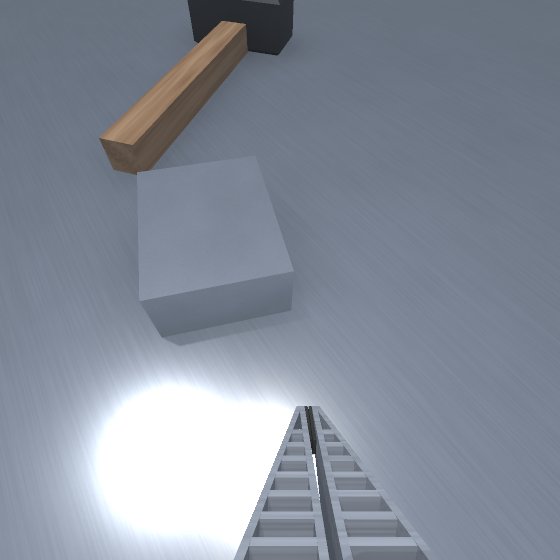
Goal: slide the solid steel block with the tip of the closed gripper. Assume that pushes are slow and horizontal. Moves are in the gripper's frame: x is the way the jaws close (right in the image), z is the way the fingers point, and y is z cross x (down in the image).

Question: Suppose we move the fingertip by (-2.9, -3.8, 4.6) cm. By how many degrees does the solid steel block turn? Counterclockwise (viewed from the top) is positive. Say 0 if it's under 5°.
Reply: 0

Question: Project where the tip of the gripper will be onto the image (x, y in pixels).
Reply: (229, 263)

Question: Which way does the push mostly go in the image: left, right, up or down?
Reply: up

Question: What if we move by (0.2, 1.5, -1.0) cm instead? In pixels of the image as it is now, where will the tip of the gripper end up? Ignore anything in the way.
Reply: (315, 477)

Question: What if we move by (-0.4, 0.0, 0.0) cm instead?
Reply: (296, 412)

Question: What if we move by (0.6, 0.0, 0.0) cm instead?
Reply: (326, 413)

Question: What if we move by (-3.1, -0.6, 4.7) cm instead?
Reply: (228, 332)

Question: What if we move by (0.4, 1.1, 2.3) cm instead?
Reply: (311, 398)

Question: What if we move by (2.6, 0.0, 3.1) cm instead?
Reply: (367, 364)
